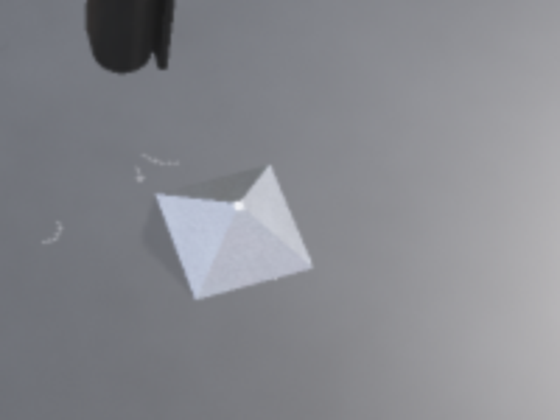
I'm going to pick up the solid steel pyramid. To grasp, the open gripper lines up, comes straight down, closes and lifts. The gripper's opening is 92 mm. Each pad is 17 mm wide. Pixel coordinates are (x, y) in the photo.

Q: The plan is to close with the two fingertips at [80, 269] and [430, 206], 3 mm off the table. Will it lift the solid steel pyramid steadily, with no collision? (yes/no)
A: no
